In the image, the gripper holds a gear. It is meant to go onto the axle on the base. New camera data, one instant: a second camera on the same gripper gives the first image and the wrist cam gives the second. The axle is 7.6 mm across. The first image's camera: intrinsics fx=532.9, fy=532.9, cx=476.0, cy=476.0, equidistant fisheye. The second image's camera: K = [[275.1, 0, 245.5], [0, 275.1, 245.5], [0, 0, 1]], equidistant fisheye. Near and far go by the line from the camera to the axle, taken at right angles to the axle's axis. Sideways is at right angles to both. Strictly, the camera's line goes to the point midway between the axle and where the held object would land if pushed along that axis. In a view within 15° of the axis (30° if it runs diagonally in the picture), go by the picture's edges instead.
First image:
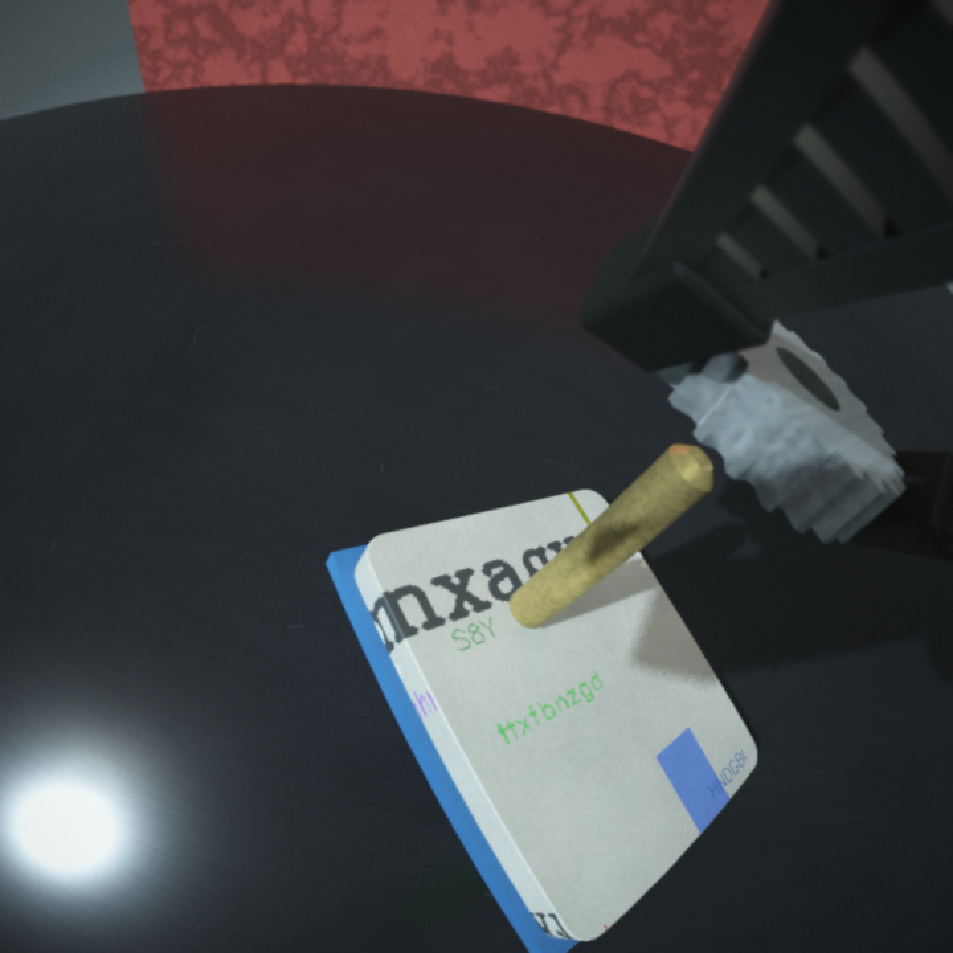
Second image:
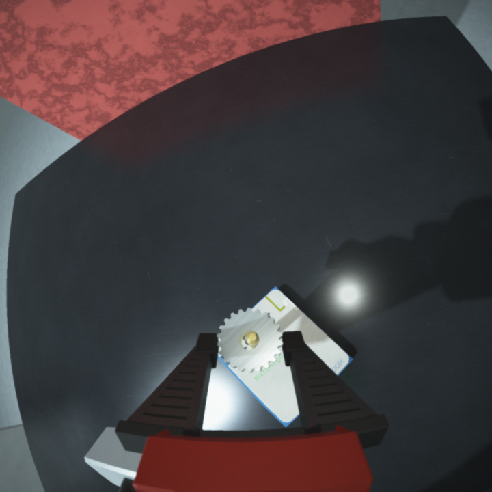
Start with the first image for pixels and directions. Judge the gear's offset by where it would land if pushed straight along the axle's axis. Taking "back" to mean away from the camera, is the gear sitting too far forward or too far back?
too far forward
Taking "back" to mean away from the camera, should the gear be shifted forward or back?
back
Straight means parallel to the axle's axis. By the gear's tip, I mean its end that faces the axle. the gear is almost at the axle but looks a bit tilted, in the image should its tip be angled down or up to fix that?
its tip should be angled up.
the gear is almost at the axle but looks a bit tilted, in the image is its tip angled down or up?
its tip is angled down.
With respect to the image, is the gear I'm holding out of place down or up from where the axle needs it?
down
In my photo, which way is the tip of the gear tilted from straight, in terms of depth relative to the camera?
Away from the camera
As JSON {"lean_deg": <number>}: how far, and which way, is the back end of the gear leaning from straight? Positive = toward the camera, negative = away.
{"lean_deg": 3}
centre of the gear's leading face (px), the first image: (764, 427)
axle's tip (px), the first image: (701, 458)
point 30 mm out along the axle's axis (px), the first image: (874, 282)
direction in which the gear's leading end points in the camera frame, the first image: [-0.38, 0.63, 0.68]
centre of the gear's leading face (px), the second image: (251, 341)
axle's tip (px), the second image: (252, 336)
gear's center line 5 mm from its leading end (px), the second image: (249, 340)
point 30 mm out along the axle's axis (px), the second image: (248, 325)
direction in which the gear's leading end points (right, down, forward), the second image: [0.16, 0.45, 0.88]
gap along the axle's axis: 9.8 mm
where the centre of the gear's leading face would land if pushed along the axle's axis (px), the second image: (252, 344)
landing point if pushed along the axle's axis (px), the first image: (706, 480)
